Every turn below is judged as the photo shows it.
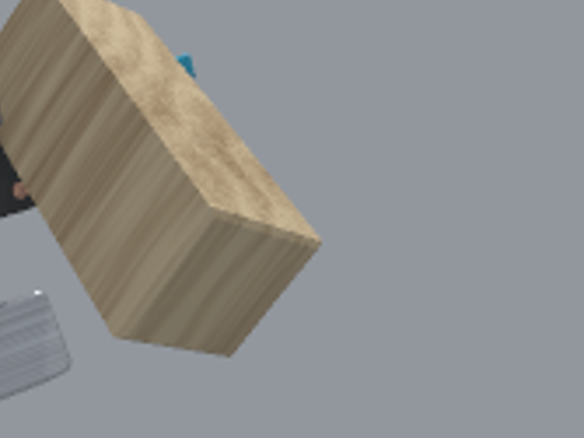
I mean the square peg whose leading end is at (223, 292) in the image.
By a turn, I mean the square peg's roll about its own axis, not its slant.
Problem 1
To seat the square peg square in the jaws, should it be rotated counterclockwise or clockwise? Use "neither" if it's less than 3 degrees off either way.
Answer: counterclockwise
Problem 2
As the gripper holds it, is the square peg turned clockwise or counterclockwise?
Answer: clockwise
